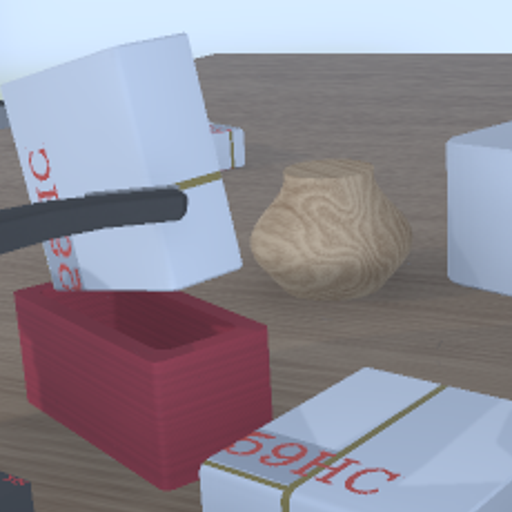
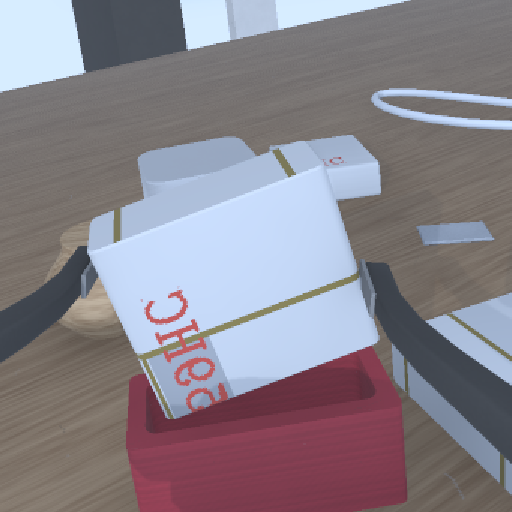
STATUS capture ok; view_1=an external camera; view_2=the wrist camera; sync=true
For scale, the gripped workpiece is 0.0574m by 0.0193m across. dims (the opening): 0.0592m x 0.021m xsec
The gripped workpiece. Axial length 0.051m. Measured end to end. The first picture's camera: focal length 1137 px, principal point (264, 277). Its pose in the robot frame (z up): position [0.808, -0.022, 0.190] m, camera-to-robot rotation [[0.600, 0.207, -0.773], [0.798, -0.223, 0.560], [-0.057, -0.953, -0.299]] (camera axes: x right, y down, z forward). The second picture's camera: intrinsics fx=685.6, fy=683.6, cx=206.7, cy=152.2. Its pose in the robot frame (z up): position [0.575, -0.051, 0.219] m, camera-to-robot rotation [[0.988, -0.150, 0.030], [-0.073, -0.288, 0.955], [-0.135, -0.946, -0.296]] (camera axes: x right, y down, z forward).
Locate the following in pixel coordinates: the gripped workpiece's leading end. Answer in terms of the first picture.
(142, 279)
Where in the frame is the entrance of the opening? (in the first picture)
(132, 308)
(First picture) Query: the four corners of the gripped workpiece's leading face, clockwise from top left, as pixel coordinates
(54, 289), (116, 269), (244, 267), (175, 291)
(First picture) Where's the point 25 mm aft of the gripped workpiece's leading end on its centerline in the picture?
(116, 174)
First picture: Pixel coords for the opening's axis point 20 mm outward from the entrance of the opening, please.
(124, 226)
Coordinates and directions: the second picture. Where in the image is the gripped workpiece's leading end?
(267, 359)
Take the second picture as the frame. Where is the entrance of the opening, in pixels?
(256, 389)
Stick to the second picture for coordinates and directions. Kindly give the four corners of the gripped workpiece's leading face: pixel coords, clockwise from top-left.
(164, 375), (356, 303), (379, 342), (168, 421)
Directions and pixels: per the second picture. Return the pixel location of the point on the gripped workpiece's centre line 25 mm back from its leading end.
(236, 282)
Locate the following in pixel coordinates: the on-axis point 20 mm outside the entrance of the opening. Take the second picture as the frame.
(247, 323)
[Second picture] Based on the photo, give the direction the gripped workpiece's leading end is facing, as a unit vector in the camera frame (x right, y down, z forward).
[0.33, 0.88, 0.35]
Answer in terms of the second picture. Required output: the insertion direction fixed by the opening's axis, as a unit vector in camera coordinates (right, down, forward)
[0.14, 0.95, 0.30]
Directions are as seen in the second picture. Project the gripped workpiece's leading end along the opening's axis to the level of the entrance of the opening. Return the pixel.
(270, 384)
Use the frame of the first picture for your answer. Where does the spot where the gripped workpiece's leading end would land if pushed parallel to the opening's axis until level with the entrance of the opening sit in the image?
(145, 310)
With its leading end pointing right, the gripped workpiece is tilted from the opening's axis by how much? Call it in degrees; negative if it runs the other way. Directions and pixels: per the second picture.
11.7
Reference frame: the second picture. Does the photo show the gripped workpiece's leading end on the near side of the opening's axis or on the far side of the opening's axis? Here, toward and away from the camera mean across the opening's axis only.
far side
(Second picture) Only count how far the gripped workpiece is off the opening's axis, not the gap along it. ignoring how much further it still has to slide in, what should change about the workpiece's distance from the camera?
make it closer
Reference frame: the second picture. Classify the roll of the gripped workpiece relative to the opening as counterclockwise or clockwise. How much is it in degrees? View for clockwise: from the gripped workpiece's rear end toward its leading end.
1.9° counterclockwise
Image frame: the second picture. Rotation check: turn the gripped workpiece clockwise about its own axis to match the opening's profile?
yes
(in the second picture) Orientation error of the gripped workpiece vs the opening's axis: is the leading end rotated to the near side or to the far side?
far side
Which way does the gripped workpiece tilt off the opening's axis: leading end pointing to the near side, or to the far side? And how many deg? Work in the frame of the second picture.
4.3° to the far side
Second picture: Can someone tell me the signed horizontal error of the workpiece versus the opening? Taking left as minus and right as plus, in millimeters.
+3.7 mm
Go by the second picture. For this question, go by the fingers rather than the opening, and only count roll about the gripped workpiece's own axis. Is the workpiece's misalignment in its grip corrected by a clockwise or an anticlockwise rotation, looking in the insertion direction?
Clockwise
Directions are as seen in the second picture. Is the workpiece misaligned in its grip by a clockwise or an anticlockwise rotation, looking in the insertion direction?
Anticlockwise
